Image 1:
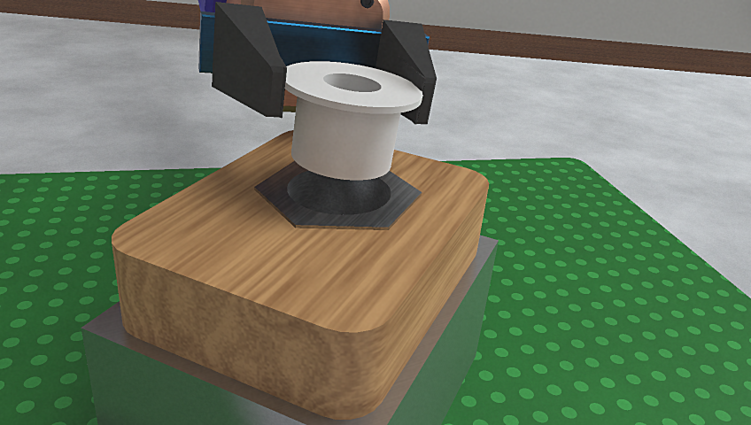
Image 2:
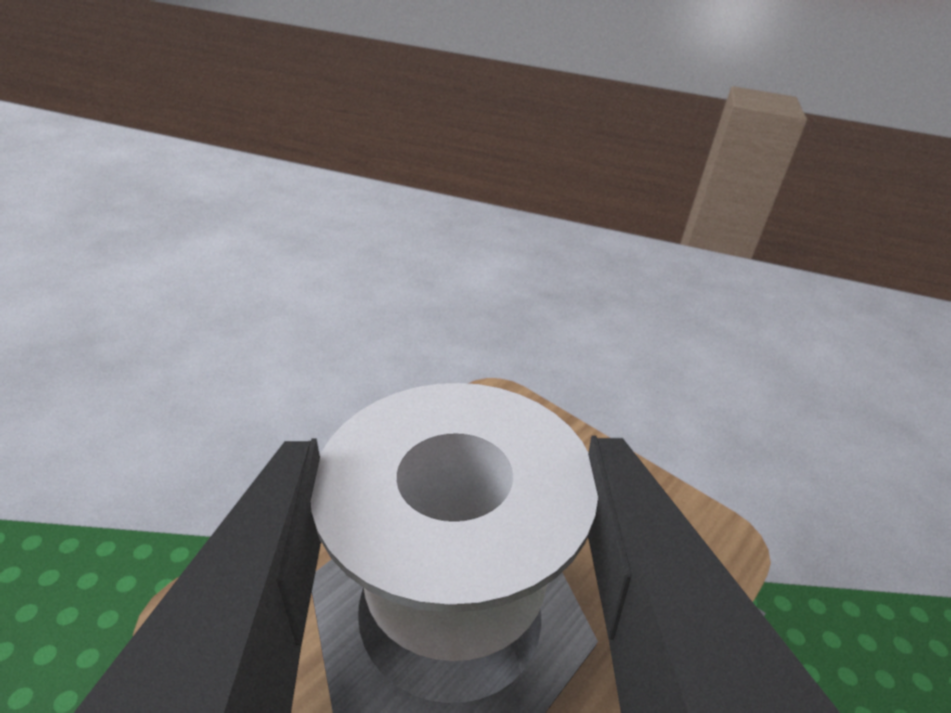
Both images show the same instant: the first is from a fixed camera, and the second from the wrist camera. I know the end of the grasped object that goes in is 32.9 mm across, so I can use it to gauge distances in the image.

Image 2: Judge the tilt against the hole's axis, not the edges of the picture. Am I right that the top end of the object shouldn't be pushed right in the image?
No

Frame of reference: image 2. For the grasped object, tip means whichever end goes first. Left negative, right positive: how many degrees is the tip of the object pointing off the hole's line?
5°

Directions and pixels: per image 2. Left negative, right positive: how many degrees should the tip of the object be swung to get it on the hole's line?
-5°
